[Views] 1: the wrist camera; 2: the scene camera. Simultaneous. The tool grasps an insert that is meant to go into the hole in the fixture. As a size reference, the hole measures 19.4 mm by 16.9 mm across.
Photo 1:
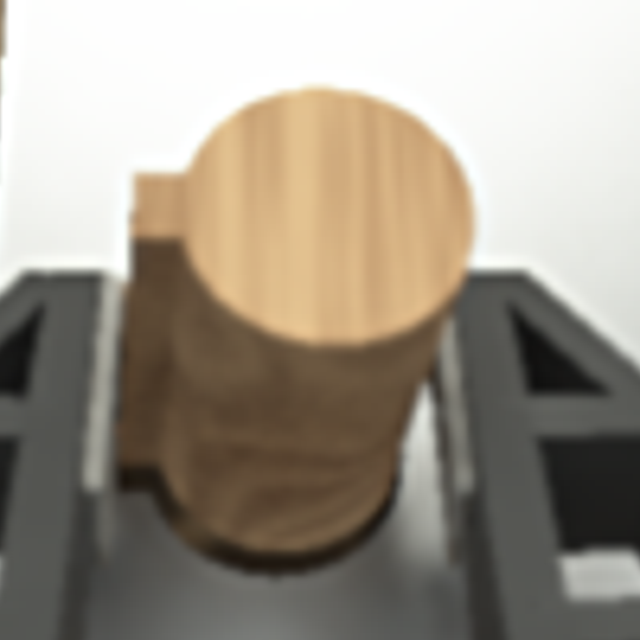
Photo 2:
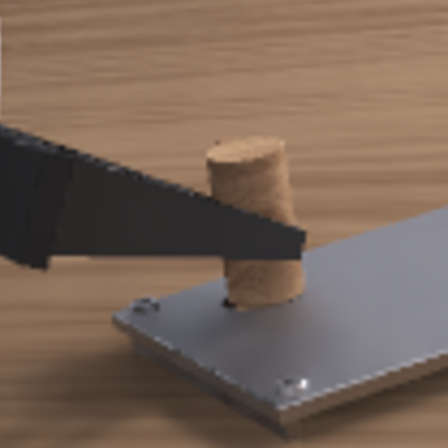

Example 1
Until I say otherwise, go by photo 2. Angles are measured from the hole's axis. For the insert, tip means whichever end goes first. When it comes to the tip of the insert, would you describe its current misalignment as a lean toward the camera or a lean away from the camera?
Away
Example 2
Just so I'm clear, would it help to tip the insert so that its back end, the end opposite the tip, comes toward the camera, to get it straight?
No
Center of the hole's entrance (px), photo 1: [274, 454]
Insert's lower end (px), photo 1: [279, 439]
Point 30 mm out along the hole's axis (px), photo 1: [296, 246]
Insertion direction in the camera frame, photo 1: [-0.03, 0.63, 0.77]
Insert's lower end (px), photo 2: [266, 292]
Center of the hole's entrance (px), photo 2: [263, 295]
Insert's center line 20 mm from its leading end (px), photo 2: [252, 199]
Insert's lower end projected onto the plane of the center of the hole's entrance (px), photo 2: [267, 294]
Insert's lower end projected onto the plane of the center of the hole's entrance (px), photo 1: [278, 442]
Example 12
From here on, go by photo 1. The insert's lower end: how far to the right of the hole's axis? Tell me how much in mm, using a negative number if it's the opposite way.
0.2
